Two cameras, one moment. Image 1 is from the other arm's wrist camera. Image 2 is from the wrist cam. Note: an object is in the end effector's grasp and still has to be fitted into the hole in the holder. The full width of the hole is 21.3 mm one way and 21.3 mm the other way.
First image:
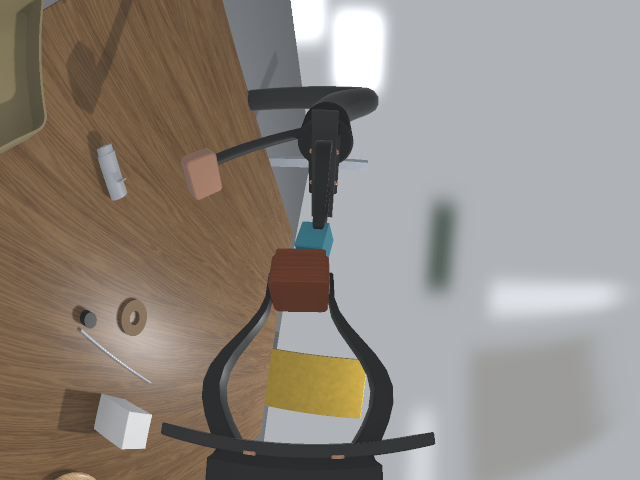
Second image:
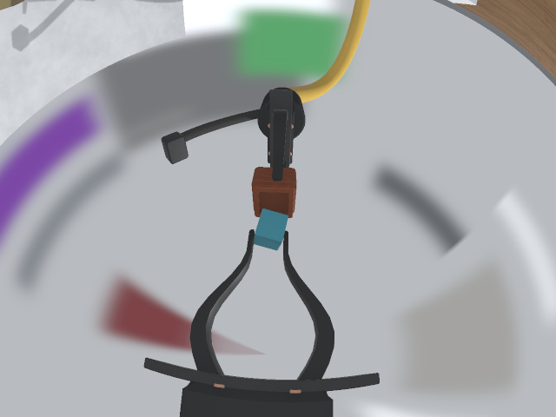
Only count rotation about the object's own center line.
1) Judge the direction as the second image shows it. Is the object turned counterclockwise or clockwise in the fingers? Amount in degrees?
10 degrees clockwise
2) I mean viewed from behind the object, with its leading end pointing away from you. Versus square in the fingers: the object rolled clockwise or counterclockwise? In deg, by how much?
10 degrees clockwise
